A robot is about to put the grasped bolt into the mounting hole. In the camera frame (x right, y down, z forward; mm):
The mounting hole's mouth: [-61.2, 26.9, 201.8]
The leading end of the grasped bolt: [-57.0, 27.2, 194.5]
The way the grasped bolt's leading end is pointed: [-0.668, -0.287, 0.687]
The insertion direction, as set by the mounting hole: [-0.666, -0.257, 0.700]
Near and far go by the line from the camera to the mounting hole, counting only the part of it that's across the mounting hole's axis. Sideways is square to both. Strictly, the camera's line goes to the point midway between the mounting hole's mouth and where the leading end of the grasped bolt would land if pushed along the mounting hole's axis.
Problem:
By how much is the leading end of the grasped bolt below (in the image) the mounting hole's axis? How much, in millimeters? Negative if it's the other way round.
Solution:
-0.2

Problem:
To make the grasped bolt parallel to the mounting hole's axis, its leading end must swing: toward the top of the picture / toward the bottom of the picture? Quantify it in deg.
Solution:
Down, 1.0 deg

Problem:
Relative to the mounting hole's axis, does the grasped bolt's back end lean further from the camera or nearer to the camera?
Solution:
Further

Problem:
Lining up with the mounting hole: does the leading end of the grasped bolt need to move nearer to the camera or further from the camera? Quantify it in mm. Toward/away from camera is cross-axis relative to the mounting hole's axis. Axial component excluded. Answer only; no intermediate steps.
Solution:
Further, 2.7 mm
